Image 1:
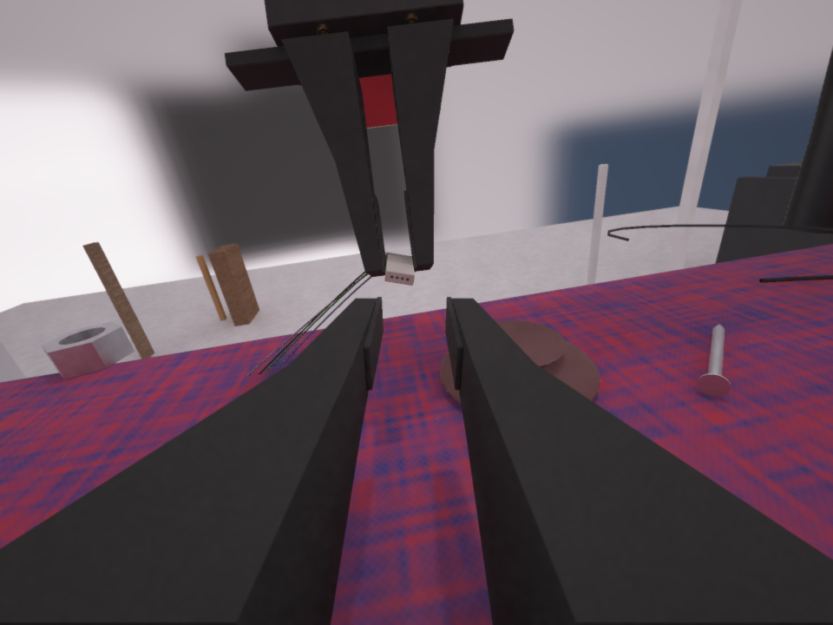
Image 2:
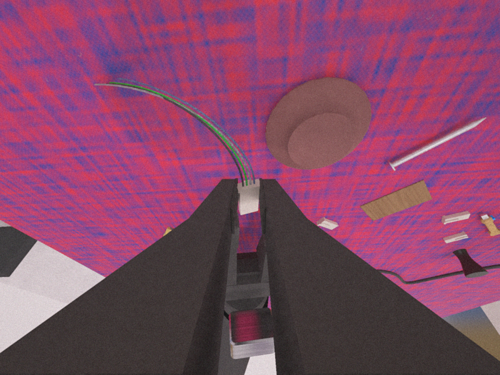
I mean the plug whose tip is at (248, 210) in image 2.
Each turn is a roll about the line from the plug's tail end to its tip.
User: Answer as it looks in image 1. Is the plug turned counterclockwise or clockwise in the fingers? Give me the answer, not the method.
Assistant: clockwise

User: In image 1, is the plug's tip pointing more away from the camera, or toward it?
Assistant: toward
